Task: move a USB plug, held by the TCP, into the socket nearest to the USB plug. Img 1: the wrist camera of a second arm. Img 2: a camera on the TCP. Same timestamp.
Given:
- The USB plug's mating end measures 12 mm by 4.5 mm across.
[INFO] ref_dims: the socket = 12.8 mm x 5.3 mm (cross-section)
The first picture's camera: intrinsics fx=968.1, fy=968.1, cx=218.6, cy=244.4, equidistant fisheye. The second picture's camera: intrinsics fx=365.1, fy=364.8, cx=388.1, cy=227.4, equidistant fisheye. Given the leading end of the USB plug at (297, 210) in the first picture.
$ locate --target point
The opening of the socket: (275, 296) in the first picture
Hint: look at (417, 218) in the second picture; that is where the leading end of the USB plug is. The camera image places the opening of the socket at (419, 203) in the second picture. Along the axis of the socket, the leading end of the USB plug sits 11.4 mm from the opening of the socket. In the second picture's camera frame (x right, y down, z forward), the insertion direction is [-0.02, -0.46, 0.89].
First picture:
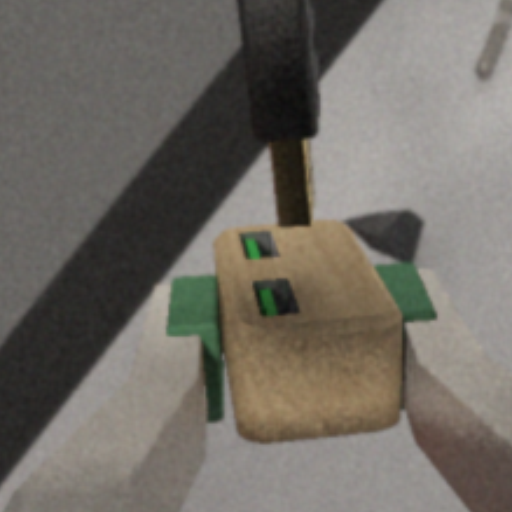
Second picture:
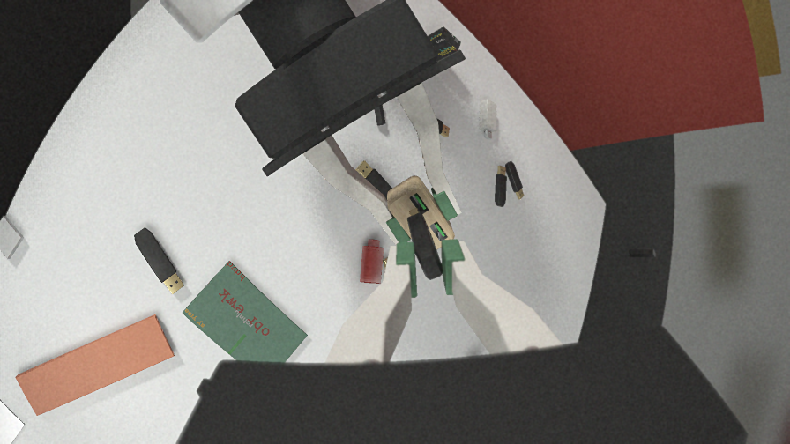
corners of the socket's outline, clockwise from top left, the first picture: (251, 281), (288, 277), (301, 313), (260, 317)
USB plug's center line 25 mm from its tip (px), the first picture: (278, 25)
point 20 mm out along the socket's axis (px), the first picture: (267, 153)
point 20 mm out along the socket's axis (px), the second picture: (423, 219)
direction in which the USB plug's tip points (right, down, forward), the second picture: [-0.04, -0.39, 0.92]
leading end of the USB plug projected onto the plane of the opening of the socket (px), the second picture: (415, 209)
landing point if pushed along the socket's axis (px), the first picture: (300, 289)
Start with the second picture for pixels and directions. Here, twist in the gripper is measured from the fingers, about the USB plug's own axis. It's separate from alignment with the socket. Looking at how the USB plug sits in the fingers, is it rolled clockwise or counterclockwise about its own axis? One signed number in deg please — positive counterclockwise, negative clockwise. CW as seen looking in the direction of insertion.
19
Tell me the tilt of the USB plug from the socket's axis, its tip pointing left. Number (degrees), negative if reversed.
2
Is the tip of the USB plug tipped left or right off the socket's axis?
left
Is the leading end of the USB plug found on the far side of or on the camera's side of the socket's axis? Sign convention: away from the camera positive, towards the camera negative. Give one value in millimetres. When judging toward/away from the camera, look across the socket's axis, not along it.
3
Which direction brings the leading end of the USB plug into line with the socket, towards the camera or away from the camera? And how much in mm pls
towards, 3 mm
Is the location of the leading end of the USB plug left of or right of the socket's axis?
left
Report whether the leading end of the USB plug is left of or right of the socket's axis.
left
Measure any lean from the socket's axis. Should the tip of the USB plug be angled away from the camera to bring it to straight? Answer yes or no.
no
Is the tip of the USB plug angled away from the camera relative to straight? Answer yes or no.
yes
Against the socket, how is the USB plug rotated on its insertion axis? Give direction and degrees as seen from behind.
Clockwise 11°
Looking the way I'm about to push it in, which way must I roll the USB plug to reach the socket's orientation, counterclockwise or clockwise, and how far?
Counterclockwise, 11°.
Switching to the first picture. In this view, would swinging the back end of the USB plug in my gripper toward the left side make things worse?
Yes
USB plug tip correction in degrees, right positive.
-3
